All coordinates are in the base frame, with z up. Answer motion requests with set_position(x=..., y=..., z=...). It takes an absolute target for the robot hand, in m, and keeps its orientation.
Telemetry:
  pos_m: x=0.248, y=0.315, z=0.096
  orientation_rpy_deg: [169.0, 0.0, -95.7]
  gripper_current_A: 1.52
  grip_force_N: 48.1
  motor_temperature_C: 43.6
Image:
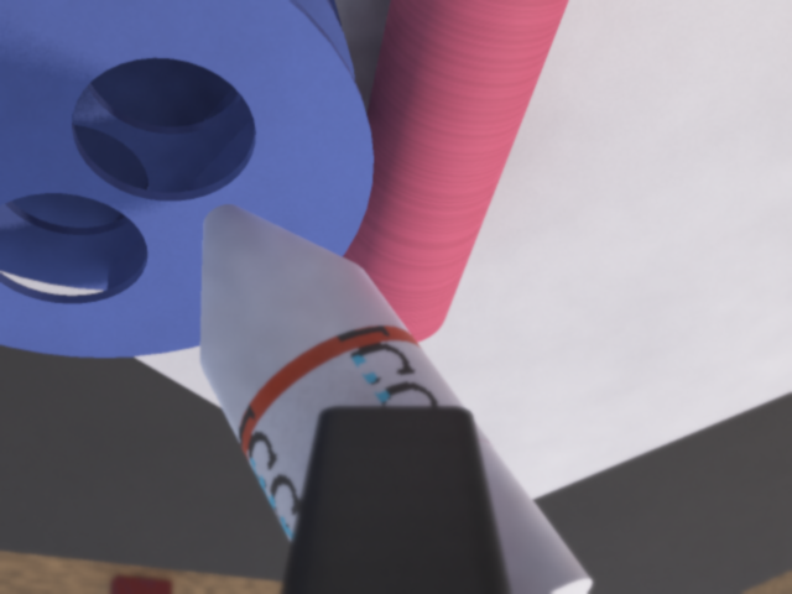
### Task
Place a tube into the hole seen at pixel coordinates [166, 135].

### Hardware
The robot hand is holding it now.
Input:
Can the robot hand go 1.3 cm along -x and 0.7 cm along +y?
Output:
set_position(x=0.235, y=0.322, z=0.096)
